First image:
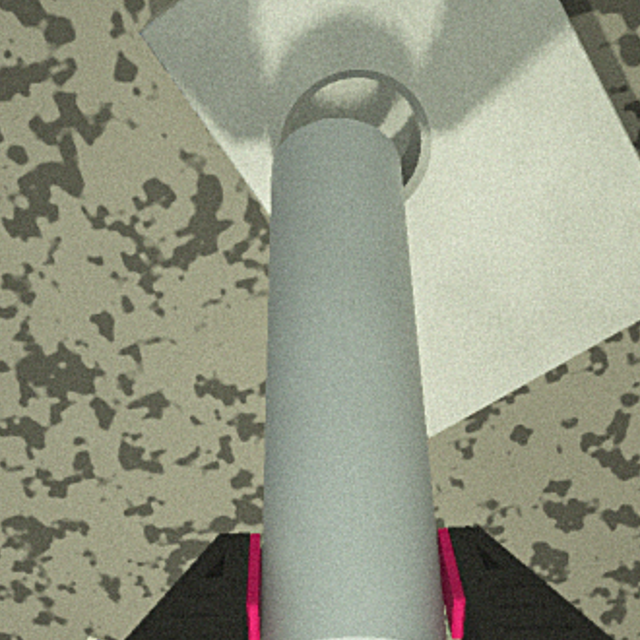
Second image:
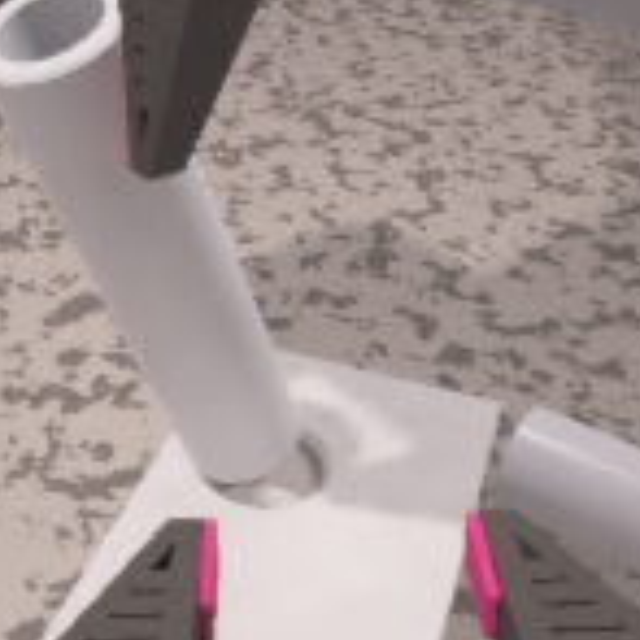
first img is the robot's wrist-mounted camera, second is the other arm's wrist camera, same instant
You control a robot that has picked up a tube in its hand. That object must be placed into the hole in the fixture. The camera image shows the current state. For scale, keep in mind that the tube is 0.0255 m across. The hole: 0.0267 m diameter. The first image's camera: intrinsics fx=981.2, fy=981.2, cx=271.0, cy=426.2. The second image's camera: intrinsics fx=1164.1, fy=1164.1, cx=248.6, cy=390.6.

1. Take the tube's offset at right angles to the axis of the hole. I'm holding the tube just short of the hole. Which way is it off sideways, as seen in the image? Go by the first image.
Left.
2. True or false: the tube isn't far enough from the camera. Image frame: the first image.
False
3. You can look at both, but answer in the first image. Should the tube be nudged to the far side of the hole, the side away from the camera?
No
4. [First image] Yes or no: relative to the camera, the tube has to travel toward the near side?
Yes
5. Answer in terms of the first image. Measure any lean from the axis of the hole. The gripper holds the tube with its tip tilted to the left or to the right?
The tip is tilted to the right.
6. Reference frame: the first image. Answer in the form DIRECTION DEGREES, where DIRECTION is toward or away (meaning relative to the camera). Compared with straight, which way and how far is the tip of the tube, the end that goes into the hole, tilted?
toward 23
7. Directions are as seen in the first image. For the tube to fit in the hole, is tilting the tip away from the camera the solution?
Yes
